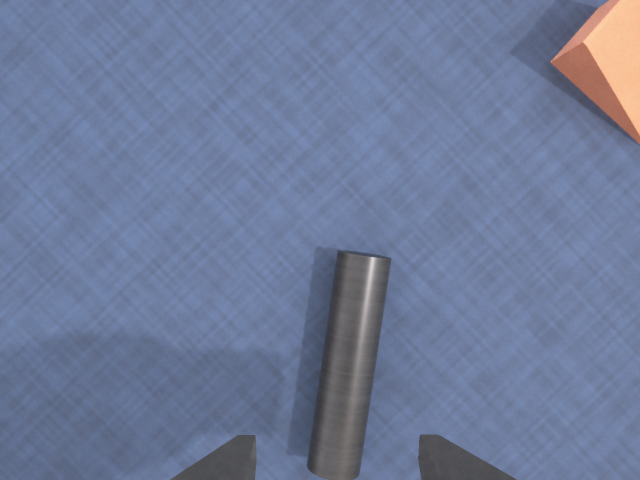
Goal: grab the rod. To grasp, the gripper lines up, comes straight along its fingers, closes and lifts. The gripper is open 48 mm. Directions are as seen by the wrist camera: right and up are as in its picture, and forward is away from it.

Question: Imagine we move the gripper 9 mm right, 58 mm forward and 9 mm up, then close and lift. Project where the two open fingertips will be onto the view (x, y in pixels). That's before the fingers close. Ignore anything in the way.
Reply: [295, 374] and [418, 373]

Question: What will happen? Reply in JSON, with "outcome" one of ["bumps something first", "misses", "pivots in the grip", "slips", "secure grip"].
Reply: {"outcome": "slips"}

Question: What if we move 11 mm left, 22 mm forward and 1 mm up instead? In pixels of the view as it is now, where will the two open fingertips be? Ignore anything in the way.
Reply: [231, 420] and [376, 419]

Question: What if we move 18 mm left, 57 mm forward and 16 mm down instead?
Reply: [226, 438] and [349, 438]
